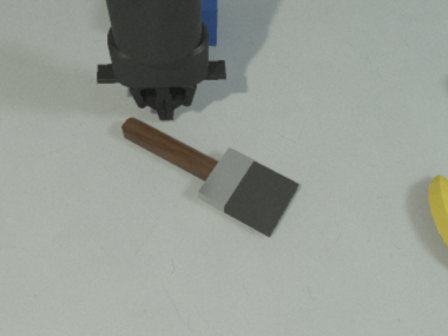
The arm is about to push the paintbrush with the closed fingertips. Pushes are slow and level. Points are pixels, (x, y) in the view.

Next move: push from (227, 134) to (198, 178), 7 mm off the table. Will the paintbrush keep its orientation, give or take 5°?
No.
